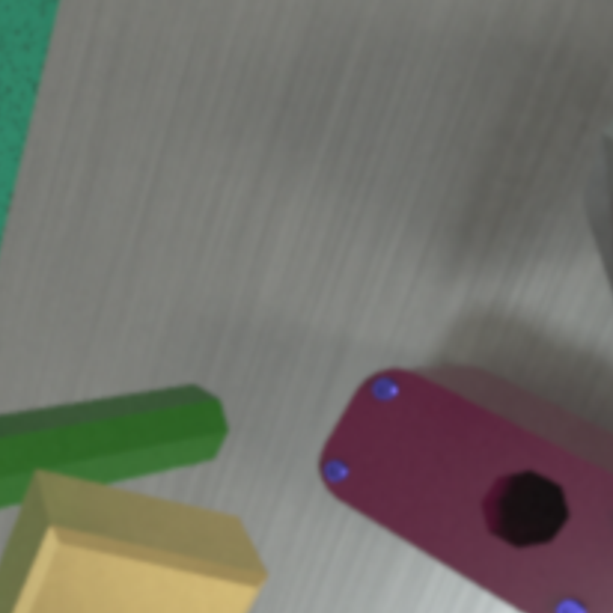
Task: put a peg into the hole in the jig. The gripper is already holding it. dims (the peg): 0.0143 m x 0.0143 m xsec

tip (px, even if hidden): (193, 425)
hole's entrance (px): (524, 509)
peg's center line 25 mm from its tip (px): (107, 441)
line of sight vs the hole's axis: 20 degrees
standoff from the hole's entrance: 59 mm
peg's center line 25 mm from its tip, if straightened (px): (110, 433)
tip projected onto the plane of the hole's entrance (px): (349, 410)
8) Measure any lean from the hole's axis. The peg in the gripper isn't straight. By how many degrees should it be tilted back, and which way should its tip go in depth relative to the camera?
2°, tip away from the camera
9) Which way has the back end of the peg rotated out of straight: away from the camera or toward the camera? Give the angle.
Away from the camera, 2°
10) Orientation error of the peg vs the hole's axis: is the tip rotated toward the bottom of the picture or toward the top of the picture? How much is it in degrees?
3 degrees up
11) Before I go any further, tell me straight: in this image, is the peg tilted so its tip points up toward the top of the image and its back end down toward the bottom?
Yes
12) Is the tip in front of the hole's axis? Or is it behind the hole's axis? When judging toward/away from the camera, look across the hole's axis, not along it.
behind
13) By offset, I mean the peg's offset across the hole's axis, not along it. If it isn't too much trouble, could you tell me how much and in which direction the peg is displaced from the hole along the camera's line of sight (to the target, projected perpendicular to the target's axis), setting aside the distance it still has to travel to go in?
30 mm away from the camera
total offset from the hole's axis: 39 mm
